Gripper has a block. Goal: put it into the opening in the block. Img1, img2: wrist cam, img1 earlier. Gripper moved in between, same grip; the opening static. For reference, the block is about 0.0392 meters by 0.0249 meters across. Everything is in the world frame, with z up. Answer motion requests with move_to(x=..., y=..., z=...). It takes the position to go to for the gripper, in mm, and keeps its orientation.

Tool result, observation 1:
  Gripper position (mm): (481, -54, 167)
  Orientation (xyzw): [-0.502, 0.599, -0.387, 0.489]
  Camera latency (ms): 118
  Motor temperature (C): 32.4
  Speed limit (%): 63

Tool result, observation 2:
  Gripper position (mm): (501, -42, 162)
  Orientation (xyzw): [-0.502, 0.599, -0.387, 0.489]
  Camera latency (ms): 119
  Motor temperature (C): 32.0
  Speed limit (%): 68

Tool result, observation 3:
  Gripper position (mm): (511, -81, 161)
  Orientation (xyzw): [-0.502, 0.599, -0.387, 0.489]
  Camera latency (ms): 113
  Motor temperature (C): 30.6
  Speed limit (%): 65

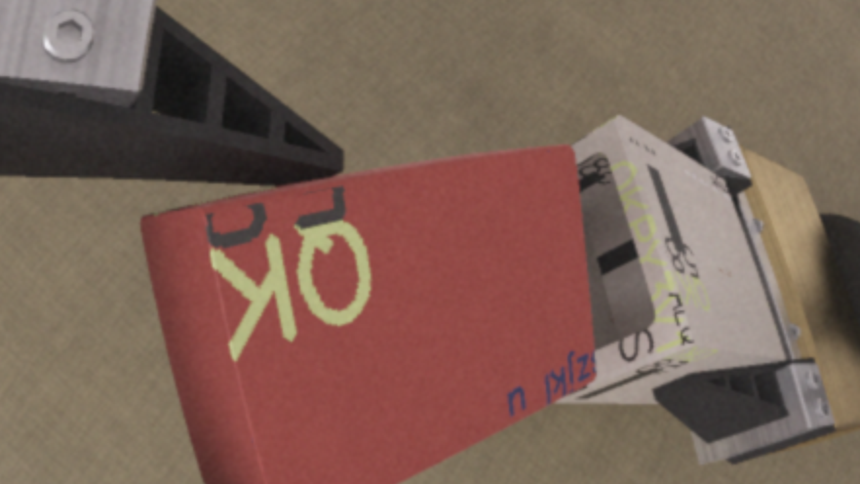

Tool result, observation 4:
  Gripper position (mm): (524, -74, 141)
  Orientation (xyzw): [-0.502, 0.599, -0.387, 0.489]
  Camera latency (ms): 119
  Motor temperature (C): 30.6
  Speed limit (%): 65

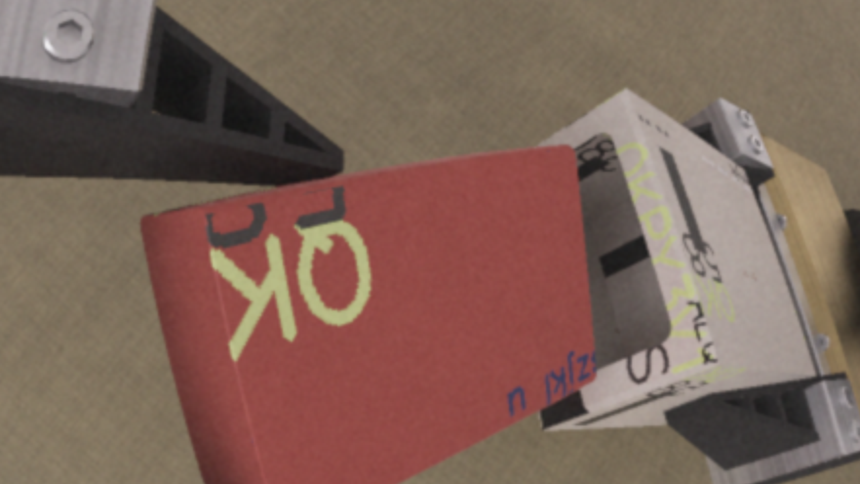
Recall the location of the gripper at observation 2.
(501, -42, 162)

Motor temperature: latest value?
30.6 C

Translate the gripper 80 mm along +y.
move_to(x=524, y=6, z=141)
